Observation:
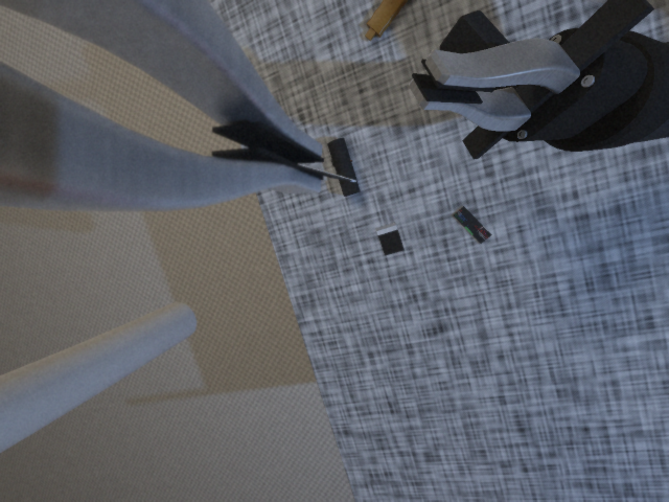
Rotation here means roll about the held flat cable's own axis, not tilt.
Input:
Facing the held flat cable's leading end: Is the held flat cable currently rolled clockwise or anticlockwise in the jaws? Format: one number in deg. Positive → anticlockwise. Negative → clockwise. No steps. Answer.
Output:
16

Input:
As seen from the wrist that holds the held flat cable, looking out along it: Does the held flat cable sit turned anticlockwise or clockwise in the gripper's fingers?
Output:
Clockwise

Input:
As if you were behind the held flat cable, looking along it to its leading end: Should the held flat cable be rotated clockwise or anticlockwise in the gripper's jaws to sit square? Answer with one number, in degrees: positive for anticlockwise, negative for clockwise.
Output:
16

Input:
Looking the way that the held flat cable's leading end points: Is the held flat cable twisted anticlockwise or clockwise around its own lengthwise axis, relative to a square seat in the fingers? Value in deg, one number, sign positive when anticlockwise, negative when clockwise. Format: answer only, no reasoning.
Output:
-16
